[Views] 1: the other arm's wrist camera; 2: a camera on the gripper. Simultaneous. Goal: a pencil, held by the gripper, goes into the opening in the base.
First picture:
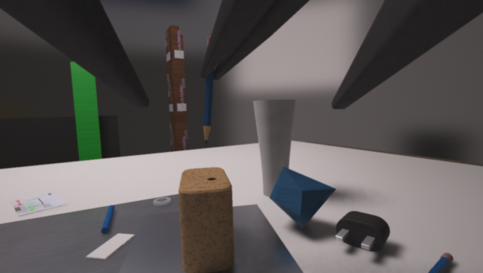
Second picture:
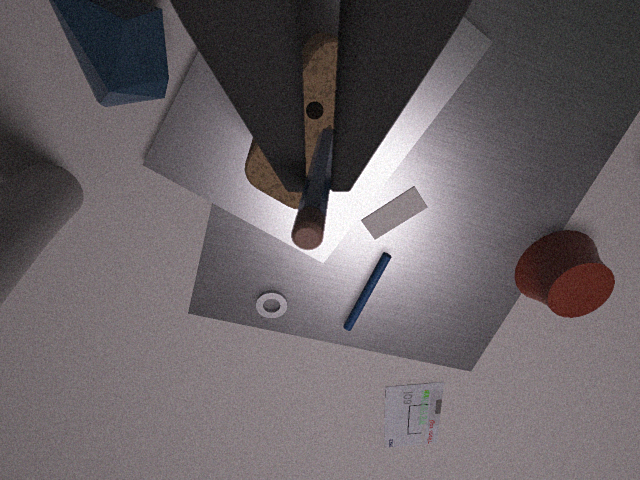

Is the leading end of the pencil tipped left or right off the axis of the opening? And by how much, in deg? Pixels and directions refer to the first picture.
Left, 5 deg
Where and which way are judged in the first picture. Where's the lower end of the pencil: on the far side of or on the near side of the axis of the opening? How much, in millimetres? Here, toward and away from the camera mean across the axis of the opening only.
Near side, 2.8 mm
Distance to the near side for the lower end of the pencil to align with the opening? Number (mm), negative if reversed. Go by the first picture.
-2.8
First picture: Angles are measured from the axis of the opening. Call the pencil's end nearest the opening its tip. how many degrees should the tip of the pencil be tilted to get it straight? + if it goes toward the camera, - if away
-6°
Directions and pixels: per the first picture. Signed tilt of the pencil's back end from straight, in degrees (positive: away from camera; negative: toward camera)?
+6°
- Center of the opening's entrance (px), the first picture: [211, 179]
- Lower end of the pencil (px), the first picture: [206, 144]
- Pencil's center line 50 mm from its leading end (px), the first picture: [209, 86]
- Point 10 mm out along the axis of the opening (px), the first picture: [211, 167]
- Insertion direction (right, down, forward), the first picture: [0.03, 0.99, 0.10]
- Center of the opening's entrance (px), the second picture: [314, 110]
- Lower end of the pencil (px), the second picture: [329, 125]
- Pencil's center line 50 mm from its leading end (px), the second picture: [321, 169]
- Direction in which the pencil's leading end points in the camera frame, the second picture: [0.07, -0.49, 0.87]
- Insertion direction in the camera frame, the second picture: [-0.06, -0.47, 0.88]
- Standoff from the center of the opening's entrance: 30.8 mm
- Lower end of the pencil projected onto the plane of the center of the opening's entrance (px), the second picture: [324, 110]
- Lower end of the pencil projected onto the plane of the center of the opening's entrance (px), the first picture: [207, 180]
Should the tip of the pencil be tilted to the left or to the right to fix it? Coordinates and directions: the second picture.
The tip should be tilted to the left.
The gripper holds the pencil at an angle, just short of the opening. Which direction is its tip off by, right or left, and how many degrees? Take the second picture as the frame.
Right, 8 degrees
